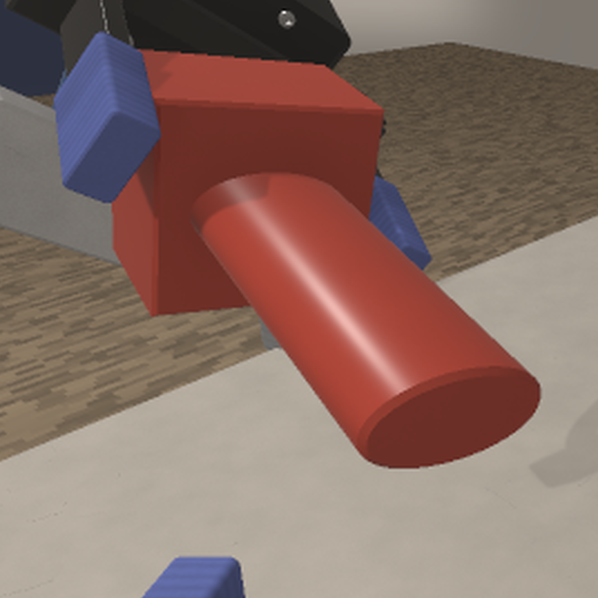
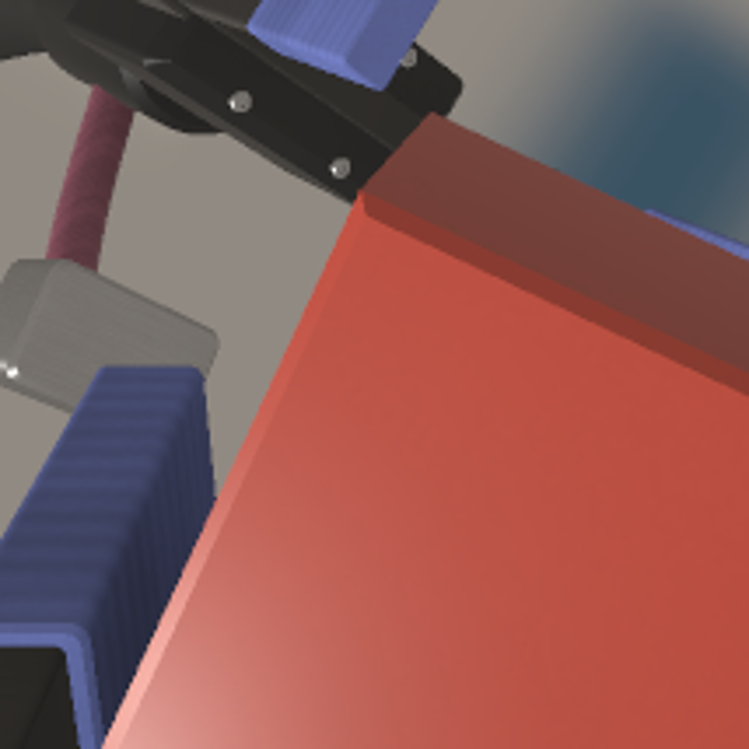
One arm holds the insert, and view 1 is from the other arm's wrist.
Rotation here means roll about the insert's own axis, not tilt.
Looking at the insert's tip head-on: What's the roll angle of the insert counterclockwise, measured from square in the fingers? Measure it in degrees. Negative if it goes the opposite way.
+26
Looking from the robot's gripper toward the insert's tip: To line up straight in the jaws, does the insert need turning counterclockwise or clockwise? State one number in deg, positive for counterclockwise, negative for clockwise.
+26
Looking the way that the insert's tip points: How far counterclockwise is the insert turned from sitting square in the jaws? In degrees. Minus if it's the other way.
-26
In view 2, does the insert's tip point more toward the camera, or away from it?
away
